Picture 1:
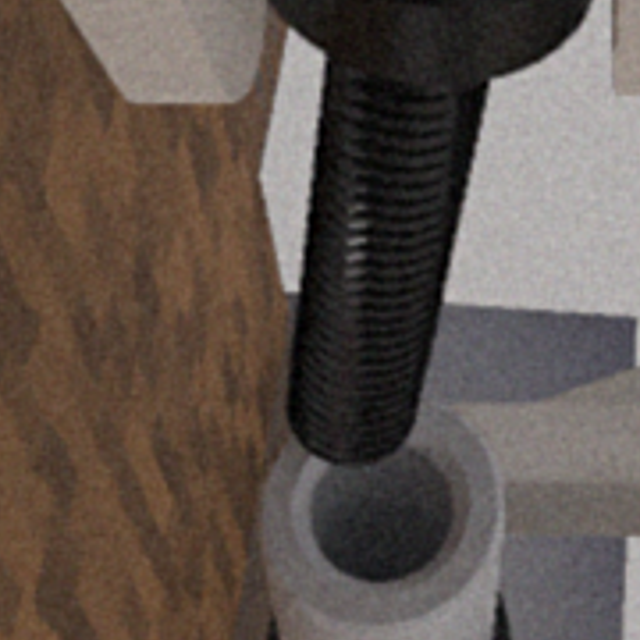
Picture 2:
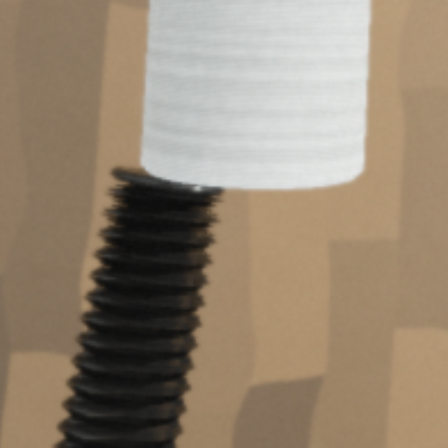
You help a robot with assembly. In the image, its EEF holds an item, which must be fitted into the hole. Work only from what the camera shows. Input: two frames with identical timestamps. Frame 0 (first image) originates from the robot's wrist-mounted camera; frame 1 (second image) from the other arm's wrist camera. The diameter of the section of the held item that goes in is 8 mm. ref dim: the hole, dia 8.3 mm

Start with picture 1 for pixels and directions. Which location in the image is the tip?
(351, 409)

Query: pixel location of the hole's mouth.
(381, 505)

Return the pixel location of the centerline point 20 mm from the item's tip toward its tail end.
(384, 212)

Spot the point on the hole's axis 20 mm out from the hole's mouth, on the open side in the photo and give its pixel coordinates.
(373, 365)

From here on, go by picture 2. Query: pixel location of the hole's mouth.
(252, 170)

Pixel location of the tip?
(169, 175)

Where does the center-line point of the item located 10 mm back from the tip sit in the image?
(139, 332)

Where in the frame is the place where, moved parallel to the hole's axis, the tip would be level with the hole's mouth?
(169, 163)

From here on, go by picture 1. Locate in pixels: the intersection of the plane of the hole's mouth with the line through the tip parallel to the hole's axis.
(352, 414)

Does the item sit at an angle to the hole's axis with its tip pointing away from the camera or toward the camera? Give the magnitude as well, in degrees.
Toward, 7°

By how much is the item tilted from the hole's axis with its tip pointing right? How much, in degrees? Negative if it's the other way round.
-7

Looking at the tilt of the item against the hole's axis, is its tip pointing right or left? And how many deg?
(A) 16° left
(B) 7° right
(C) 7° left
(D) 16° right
C

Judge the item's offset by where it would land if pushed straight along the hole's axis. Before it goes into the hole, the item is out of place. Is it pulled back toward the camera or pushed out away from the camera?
Pushed out

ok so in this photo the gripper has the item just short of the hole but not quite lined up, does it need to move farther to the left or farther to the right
farther to the right
